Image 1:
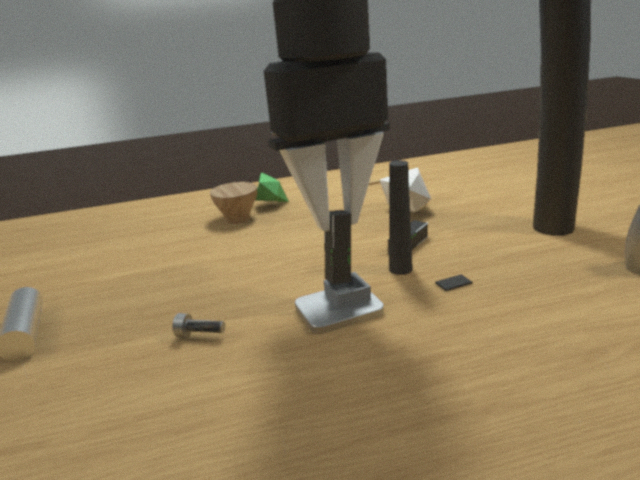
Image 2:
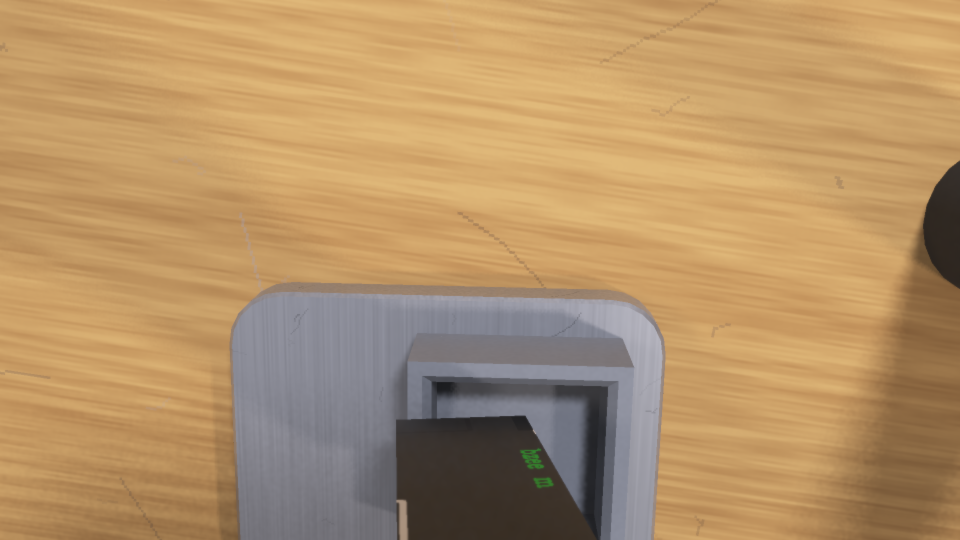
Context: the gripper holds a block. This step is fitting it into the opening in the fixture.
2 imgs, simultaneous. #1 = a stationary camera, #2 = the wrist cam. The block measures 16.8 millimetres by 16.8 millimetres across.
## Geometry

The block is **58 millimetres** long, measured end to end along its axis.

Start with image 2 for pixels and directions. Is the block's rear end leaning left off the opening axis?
no

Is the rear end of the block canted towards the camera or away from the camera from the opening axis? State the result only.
towards

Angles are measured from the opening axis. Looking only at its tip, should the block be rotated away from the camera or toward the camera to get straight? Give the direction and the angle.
Toward the camera, 8°
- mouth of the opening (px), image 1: (346, 283)
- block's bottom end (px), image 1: (338, 280)
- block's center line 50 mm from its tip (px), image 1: (337, 221)
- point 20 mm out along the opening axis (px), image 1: (345, 261)
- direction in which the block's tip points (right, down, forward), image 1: [0.02, 0.97, 0.25]
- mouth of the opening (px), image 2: (517, 469)
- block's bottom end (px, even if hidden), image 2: (461, 479)
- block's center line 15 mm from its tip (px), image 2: (470, 520)
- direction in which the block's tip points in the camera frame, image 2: [-0.09, -0.09, 0.99]
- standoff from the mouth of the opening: 4 mm
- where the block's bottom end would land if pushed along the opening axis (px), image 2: (463, 465)
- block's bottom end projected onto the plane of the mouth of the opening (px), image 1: (338, 285)
